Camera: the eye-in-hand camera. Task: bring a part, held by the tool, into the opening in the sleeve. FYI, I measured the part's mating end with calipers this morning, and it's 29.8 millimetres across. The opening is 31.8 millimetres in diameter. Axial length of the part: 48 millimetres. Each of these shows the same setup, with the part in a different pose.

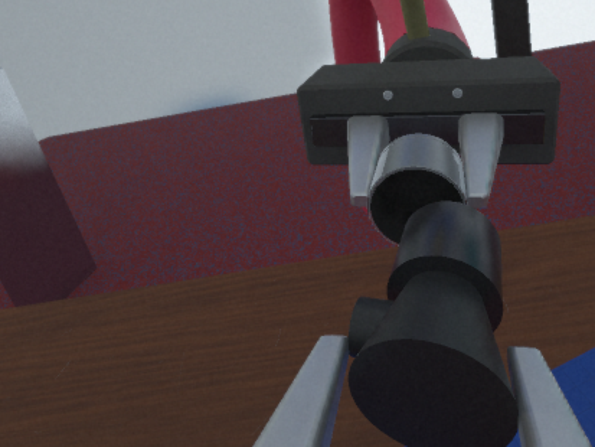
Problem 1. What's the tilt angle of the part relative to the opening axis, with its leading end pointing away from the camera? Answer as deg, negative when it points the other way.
-1

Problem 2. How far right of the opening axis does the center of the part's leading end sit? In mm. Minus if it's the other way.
11.4

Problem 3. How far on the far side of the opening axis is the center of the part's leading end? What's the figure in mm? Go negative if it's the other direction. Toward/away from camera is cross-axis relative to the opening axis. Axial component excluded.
2.4

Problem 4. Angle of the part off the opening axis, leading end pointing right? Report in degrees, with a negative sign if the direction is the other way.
7

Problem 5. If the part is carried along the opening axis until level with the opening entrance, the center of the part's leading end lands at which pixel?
[450, 218]

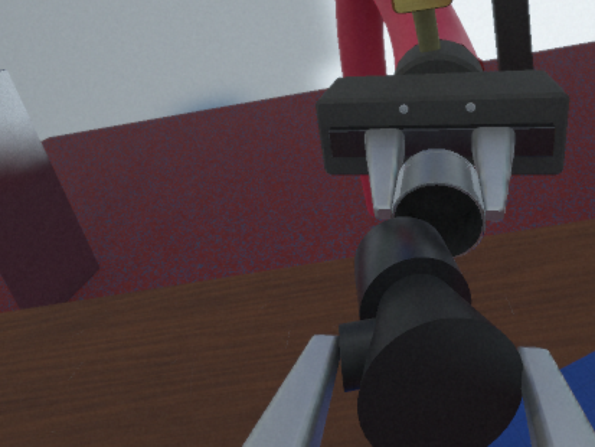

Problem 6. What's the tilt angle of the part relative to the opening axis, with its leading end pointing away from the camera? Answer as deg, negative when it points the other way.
11

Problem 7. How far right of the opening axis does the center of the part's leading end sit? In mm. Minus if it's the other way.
-11.7

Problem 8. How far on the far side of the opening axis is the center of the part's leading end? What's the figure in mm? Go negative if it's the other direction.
0.4

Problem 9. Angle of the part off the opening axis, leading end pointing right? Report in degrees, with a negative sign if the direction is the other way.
-15

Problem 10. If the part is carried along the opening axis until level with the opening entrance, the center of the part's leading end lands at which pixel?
[405, 220]

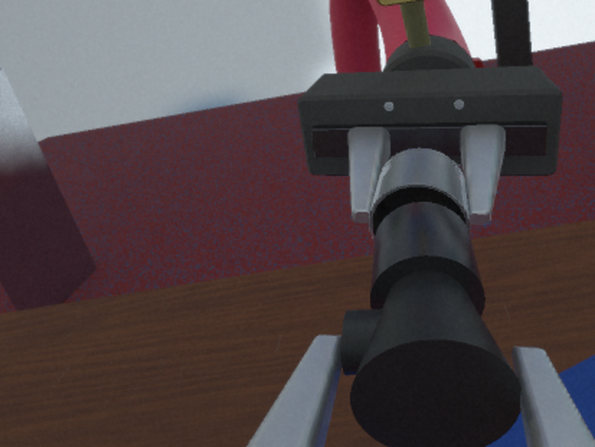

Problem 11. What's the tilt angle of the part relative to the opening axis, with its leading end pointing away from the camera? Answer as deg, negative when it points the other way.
0

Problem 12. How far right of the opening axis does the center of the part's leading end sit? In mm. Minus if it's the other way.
1.4

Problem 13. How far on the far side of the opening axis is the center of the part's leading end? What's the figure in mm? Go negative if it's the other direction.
-1.5

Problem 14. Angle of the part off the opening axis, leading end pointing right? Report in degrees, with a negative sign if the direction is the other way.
-5

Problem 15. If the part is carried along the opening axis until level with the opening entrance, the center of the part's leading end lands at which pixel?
[422, 224]

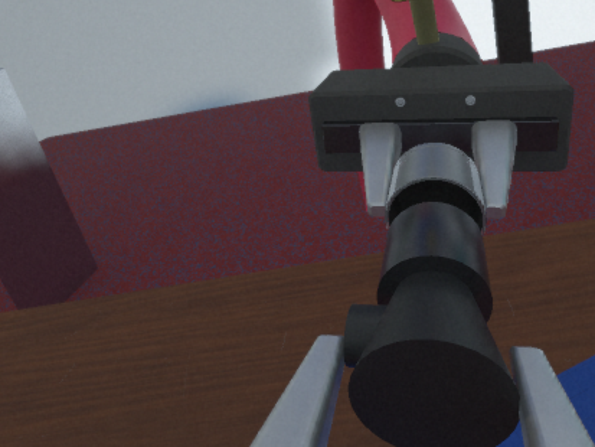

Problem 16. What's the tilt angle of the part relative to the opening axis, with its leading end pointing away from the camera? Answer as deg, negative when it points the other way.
0

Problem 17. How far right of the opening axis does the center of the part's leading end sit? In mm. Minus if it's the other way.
0.0

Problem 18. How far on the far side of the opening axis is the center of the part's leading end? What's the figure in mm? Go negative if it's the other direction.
0.0

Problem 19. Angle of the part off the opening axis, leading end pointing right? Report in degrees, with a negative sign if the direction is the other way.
0

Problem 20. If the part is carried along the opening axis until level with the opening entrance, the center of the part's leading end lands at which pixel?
[434, 220]

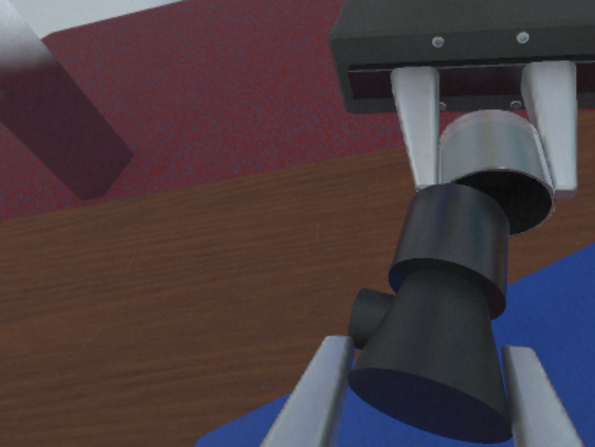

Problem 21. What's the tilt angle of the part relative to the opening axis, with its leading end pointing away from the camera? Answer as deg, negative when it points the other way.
2

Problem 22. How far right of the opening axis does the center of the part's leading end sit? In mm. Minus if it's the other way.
-11.5

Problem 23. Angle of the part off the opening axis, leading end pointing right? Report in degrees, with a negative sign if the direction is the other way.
9

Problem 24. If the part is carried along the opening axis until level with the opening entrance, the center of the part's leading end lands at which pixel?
[456, 205]

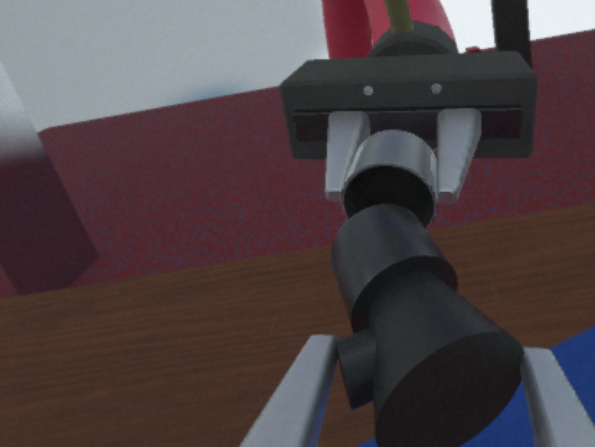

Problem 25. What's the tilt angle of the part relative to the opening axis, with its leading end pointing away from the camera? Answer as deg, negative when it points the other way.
6

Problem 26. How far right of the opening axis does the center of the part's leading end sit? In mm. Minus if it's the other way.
-1.3

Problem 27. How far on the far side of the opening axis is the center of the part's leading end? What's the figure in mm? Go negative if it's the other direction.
1.6

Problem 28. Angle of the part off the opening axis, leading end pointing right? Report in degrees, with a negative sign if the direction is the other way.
-27

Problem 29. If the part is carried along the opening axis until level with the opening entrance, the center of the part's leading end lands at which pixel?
[383, 208]

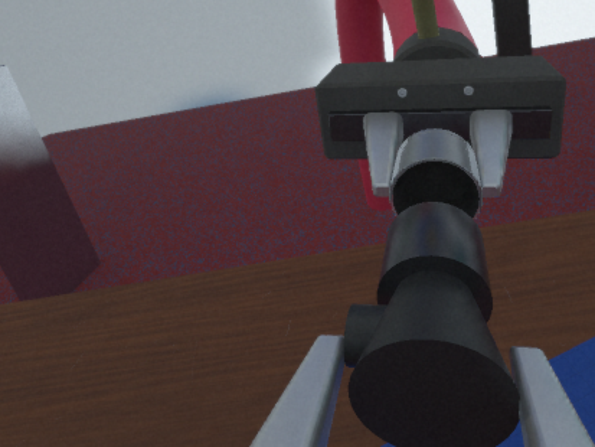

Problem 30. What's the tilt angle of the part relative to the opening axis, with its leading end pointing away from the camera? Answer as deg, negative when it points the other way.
0

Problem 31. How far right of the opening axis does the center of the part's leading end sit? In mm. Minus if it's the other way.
0.0

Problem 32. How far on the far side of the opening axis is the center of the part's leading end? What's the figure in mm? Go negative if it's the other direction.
0.1

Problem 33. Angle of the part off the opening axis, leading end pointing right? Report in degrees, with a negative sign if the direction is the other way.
0

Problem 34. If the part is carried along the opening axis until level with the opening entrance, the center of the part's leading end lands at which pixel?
[435, 199]

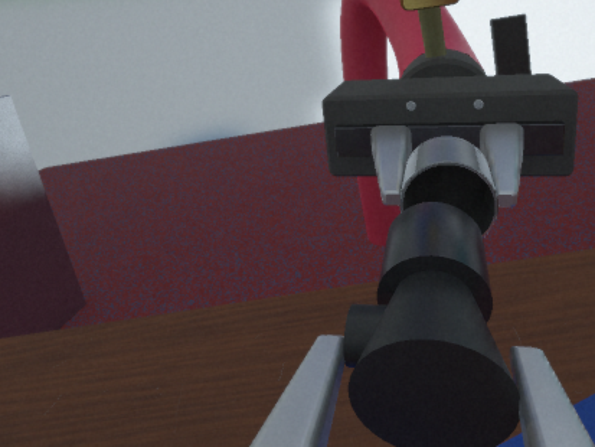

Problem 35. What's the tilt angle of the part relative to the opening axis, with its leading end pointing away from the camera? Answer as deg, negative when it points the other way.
-5

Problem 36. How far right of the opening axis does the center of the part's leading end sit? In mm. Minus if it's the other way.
-4.6

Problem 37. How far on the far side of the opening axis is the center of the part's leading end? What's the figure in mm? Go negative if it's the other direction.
3.1

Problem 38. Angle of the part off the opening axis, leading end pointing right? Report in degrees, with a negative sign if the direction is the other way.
0

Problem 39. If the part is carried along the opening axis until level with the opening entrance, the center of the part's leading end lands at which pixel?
[435, 214]
